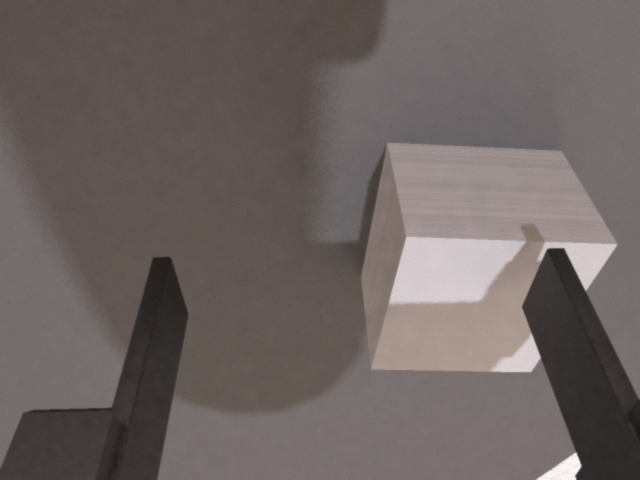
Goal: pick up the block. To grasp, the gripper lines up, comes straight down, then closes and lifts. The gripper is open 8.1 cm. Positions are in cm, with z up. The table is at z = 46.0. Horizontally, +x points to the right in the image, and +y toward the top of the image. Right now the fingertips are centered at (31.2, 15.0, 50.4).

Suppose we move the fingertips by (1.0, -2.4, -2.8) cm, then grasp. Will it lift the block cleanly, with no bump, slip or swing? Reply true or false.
false

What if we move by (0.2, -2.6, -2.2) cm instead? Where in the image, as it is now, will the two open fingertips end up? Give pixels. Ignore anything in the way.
(216, 286) and (491, 279)
